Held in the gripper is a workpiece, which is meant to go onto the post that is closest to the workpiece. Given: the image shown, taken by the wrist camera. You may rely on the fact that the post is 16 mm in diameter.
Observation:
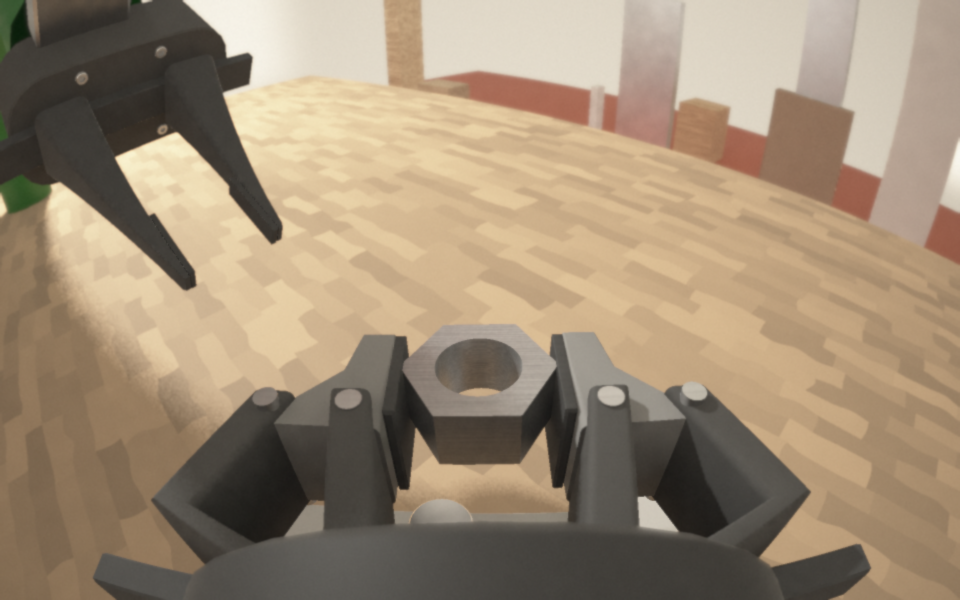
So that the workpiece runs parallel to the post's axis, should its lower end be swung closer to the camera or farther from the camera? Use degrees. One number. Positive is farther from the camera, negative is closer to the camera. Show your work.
If it were straight, the workpiece would be seen about 42° from end-on
It's seen about 43° from end-on
Its top leans 43 - 42 = 1° farther from the camera, so its lower end points closer to the camera
Final answer: 1
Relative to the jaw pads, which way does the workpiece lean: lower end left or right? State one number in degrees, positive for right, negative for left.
1
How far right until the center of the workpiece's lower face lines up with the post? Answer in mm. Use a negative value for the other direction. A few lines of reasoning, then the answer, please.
Lower end at (480, 415), post at (440, 524)
Gap along the axis ≈ 29.0 mm
Pushed straight on, it lands at (481, 493)
Its miss has a component of 43.0 px right
Scale that way ≈ 4.2 px/mm
Offset = 43.0 / 4.2 = 10.2 mm
Final answer: -10.2
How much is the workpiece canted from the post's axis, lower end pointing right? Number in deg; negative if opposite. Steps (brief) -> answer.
Lower end at (480, 415)
10 mm back along its center line: (479, 379)
If it were straight, that would be at (480, 380)
The difference has a component of 1.0 px left
At about 5.28 px/mm, that's 1.0 / 5.28 = 0.2 mm
Its top leans asin(0.2 / 10) = 1° that way, so its lower end points right
Final answer: 1
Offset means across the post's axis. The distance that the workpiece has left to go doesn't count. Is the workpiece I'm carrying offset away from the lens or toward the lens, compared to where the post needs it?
It's offset away from the lens.
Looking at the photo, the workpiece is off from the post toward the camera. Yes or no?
No
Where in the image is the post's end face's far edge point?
(439, 499)
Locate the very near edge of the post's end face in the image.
(441, 551)
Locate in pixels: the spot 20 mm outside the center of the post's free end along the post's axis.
(434, 476)
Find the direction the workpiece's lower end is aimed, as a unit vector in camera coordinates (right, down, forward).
[0.03, 0.83, 0.55]
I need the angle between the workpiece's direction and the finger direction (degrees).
91°
